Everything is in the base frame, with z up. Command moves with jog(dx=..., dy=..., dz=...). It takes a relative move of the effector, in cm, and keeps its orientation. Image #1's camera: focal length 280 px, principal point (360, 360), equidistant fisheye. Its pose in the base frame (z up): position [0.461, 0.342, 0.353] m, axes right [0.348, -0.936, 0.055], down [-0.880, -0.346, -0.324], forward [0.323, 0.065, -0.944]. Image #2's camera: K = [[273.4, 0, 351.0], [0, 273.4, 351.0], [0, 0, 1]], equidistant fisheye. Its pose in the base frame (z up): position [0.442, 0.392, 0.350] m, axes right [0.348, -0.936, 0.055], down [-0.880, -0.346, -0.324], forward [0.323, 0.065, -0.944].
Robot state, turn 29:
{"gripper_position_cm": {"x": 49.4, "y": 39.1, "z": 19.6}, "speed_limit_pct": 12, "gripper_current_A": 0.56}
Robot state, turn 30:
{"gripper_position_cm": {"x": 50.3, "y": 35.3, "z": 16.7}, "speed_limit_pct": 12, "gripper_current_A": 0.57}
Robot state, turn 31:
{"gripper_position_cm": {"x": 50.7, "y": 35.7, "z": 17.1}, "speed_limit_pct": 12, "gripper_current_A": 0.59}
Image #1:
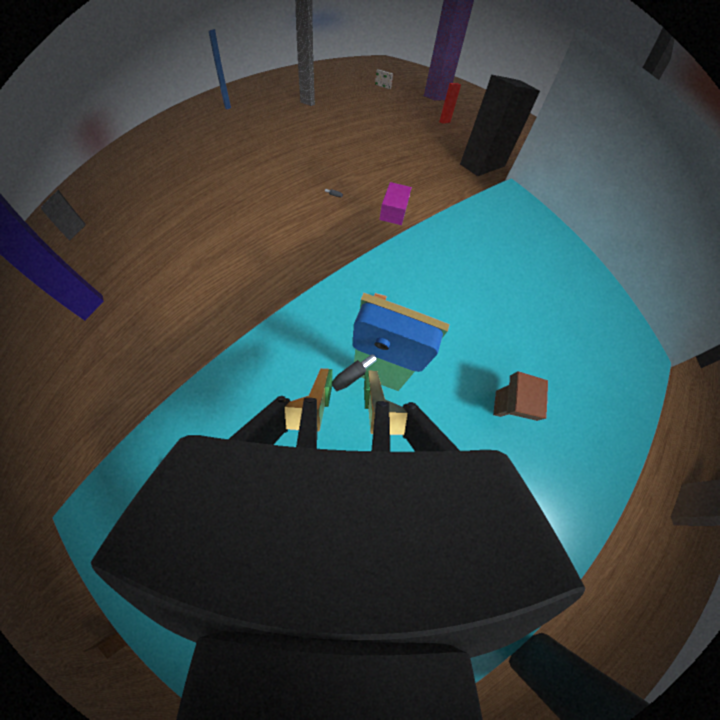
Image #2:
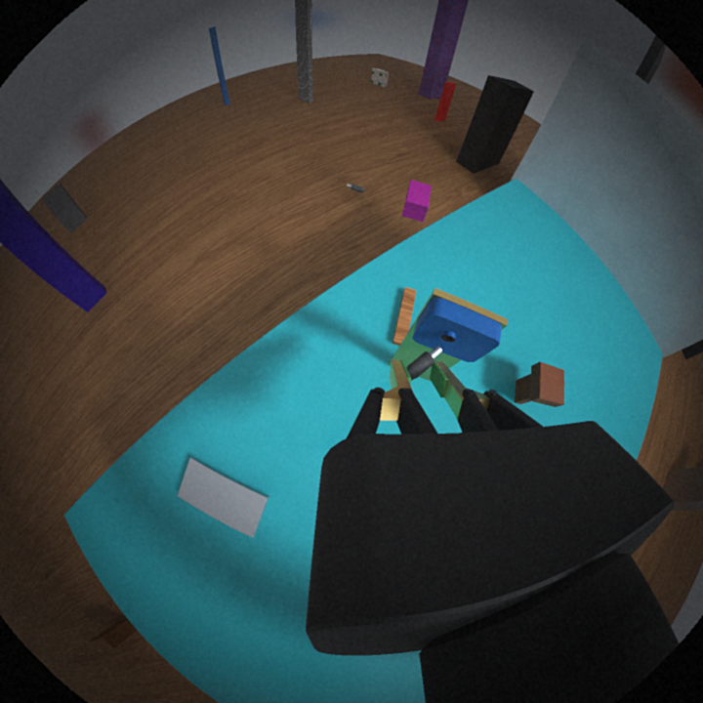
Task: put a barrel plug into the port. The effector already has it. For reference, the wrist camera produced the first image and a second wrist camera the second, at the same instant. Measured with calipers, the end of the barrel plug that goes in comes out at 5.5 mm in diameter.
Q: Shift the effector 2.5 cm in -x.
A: jog(dx=-2.5, dy=0.0, dz=0.0)
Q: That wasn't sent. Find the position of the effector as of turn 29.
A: {"x": 49.4, "y": 39.1, "z": 19.6}
